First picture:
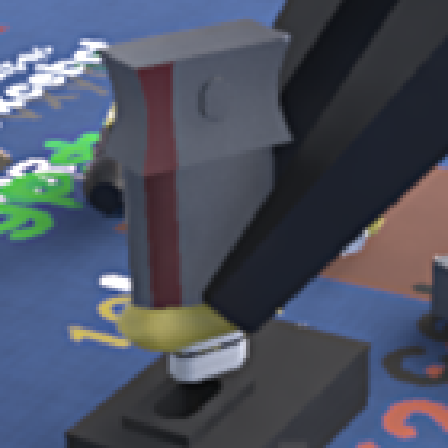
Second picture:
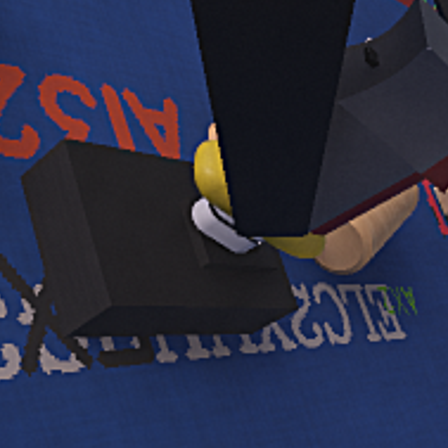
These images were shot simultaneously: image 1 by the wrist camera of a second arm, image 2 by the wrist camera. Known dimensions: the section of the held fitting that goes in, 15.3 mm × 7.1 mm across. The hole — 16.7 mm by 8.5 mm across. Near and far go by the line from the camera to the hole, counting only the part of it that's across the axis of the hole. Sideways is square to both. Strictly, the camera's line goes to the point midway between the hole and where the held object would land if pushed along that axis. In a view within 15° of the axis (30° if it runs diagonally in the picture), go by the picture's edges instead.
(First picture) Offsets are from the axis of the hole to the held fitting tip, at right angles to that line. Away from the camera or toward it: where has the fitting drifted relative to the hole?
Away from it
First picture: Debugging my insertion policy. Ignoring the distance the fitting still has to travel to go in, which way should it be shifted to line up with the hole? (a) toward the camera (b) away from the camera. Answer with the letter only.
a
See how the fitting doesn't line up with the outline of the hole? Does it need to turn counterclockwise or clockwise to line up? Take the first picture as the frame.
counterclockwise
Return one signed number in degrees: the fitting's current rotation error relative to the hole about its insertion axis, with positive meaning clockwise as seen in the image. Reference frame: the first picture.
27
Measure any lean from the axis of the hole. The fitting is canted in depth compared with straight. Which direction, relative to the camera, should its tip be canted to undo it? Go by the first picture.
Away from the camera
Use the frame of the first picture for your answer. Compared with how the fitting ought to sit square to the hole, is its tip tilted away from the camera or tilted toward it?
Toward it
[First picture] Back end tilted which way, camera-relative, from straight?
Away from the camera.
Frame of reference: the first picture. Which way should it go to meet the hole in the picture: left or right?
Left
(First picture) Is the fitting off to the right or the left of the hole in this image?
The right
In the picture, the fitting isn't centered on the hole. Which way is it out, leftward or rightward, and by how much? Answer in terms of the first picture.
Rightward, 4 mm
